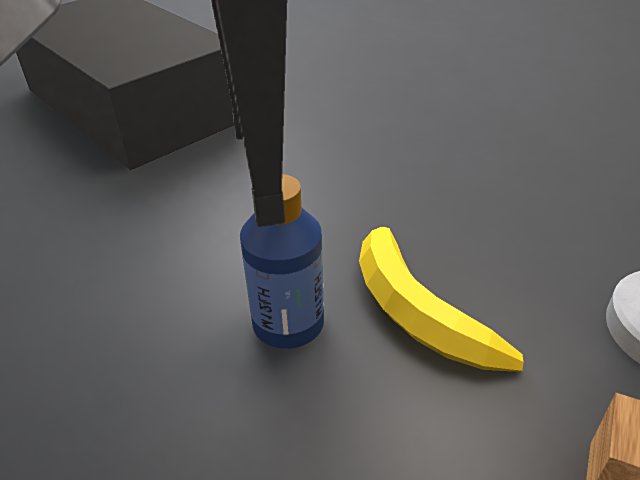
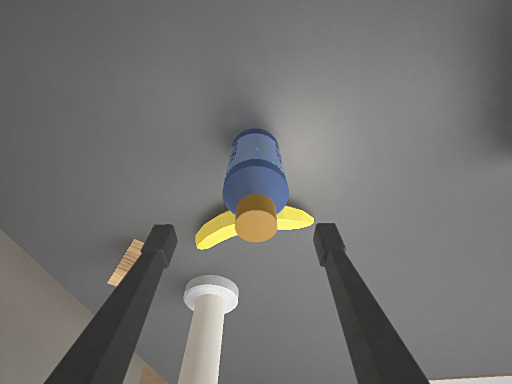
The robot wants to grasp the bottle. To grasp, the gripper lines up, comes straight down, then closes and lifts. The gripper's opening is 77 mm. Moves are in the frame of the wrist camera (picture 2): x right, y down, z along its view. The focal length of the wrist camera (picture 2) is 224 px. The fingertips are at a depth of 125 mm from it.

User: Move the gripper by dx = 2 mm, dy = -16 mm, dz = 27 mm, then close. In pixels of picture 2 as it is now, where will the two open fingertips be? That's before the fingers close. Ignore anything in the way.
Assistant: [193, 202] and [306, 201]

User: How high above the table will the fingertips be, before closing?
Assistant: 101 mm

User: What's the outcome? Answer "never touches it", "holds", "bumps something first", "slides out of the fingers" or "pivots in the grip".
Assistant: holds
